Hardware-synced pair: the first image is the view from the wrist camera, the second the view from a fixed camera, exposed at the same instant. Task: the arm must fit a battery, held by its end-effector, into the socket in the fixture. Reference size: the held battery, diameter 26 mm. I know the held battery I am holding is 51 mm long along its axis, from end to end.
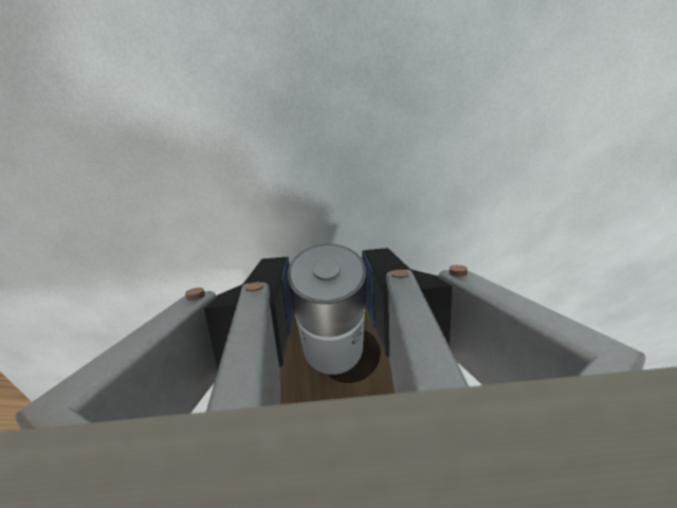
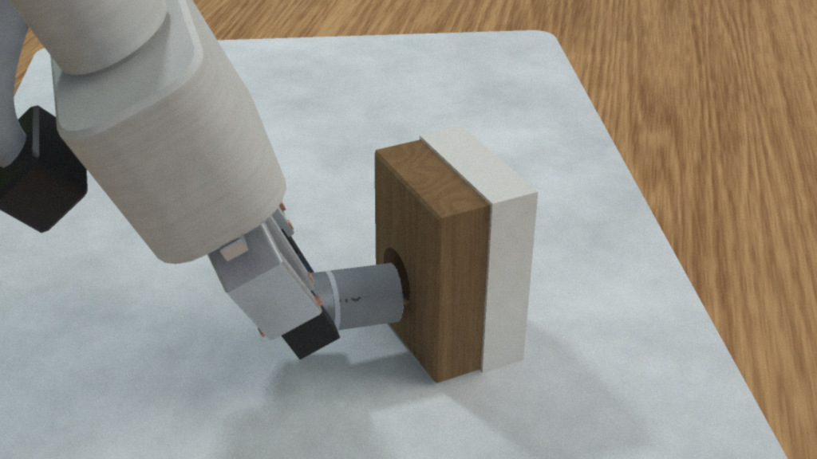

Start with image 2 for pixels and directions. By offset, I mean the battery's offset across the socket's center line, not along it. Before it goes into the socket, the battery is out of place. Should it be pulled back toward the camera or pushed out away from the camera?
Pushed out
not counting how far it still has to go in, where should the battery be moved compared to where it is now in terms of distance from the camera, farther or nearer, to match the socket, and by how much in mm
farther, 3.1 mm
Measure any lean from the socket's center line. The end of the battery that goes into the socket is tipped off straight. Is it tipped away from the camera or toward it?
toward
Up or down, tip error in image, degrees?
Down 8°
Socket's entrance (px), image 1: (349, 353)
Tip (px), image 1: (332, 345)
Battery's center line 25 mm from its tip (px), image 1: (330, 313)
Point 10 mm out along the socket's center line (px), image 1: (346, 341)
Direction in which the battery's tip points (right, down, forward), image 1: [0.04, 0.69, 0.72]
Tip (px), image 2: (394, 292)
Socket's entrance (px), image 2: (396, 276)
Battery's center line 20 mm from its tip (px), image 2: (350, 298)
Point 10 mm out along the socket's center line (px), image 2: (375, 282)
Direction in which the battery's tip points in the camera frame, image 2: [0.95, -0.11, 0.29]
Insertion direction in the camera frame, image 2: [0.90, -0.24, 0.38]
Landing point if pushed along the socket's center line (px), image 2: (402, 289)
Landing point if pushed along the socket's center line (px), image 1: (334, 350)
